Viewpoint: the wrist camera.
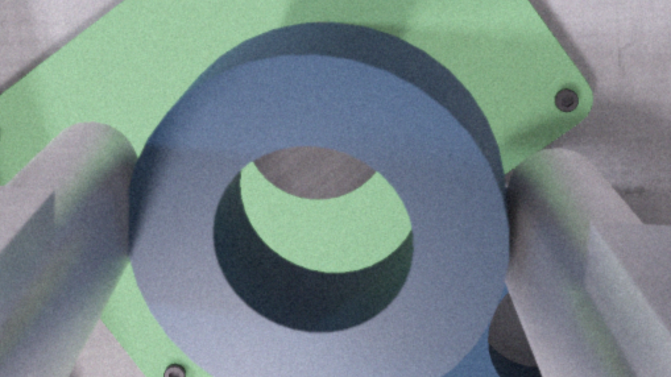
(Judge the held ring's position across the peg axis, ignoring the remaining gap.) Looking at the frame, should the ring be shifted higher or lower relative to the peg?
Higher
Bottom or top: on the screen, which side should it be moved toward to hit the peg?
top
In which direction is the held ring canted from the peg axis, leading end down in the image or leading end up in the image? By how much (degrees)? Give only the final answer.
Up, 7°
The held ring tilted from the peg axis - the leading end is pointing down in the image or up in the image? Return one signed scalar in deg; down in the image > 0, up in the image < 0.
-7
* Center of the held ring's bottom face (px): (329, 189)
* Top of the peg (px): (317, 127)
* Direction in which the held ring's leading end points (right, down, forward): [0.16, -0.27, 0.95]
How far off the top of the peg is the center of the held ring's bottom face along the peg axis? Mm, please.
Can't tell exactly from nearly end-on: about 0 to 16 mm. A look from the side would help.
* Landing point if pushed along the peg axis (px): (329, 182)
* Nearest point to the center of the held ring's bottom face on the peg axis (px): (316, 133)
